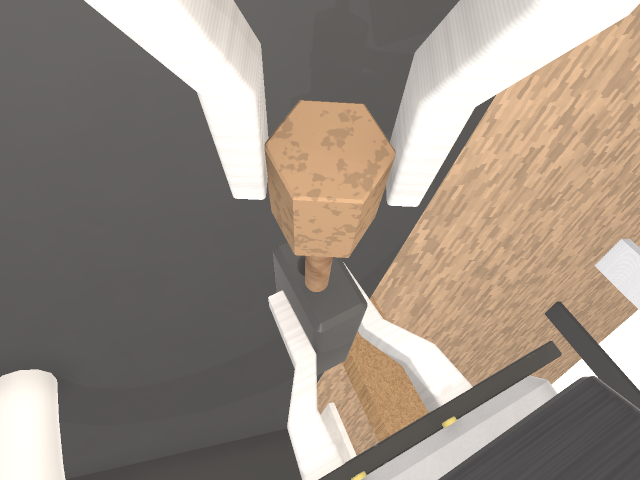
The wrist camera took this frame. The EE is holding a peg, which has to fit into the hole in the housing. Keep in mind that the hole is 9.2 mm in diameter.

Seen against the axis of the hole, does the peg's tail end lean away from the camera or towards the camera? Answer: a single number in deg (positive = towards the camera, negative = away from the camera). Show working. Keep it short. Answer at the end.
If it were straight, the peg would be seen about 22° from end-on
It's seen about 17° from end-on
Its tail end leans 22 - 17 = 5° towards the camera, so its tip points away from the camera
Answer: +5

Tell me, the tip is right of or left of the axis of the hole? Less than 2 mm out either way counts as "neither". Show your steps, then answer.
Tip at (316, 280), hole at (310, 264)
Gap along the axis ≈ 0.5 mm
Pushed straight in, it lands at (316, 281)
Its miss has a component of 7.5 px right
Scale that way ≈ 3.0 px/mm
Offset = 7.5 / 3.0 = 2.5 mm
Answer: Right

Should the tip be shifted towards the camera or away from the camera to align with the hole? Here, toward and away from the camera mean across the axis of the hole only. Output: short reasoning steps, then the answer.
Tip at (316, 280), hole at (310, 264)
Gap along the axis ≈ 0.5 mm
Pushed straight in, it lands at (316, 281)
Its miss has a component of 16.1 px towards the camera
Scale that way ≈ 2.77 px/mm
Offset = 16.1 / 2.77 = 5.8 mm
Answer: Away
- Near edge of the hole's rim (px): (309, 277)
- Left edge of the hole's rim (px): (296, 263)
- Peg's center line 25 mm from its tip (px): (319, 255)
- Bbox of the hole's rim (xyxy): [296, 252, 323, 277]
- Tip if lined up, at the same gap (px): (310, 264)
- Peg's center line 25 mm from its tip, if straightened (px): (320, 247)
